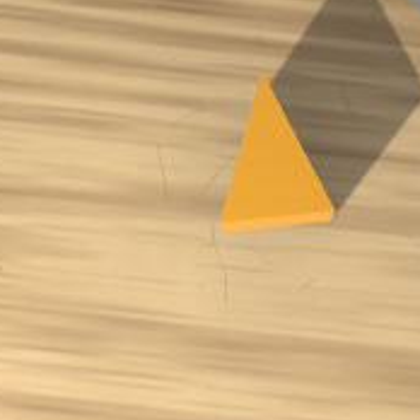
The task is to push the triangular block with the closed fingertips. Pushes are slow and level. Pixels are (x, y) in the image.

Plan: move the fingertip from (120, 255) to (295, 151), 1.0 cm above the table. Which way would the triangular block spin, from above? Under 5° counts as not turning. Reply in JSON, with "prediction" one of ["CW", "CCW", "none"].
{"prediction": "none"}
